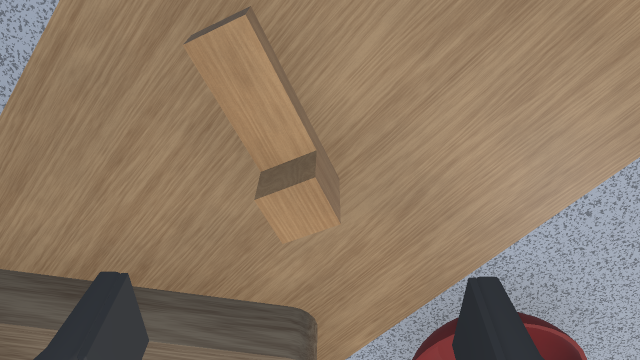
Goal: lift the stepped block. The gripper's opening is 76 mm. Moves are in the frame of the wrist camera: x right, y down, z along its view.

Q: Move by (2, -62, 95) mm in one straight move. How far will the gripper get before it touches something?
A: All the way
